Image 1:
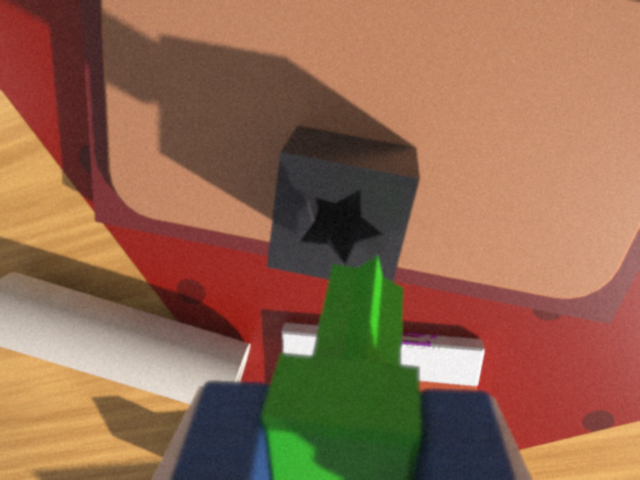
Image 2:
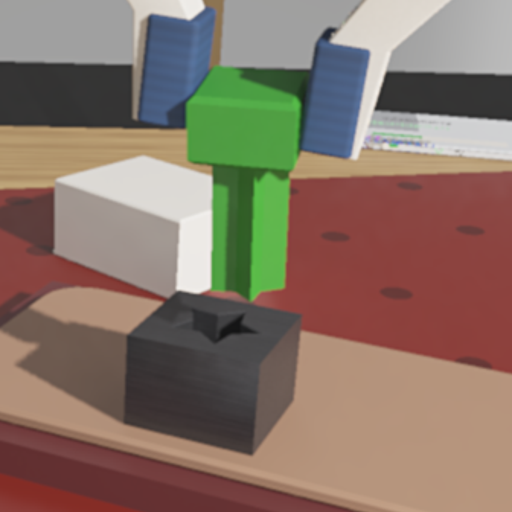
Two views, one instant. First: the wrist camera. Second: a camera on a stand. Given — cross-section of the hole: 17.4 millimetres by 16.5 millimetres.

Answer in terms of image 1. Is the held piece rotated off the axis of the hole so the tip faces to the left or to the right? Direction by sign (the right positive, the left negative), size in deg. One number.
+1
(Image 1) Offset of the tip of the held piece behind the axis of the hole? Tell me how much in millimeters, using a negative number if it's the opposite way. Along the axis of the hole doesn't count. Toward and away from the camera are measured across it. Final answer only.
+5
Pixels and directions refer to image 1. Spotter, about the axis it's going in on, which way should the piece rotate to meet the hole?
Clockwise
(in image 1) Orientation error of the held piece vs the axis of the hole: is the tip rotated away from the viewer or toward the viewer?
Toward
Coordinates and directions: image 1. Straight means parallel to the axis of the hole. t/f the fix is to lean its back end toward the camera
true
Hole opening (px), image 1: (338,225)
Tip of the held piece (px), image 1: (364,284)
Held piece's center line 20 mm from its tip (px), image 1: (353,365)
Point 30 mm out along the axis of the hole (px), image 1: (318,312)
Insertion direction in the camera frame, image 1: [0.13, -0.46, 0.88]
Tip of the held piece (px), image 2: (245,283)
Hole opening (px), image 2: (216,324)
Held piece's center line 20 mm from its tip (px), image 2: (248,185)
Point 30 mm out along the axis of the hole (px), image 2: (226,177)
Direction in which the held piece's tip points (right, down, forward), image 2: [0.01, 0.87, 0.50]
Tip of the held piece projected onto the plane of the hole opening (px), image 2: (241,340)
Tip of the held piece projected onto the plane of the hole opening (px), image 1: (367,254)
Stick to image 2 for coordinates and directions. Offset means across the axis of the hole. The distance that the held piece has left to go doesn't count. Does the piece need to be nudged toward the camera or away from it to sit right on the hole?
Away from it
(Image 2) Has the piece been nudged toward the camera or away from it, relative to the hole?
Toward it
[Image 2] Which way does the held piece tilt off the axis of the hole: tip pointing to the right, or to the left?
Right
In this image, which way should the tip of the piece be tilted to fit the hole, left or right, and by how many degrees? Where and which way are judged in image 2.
Left, 2 degrees
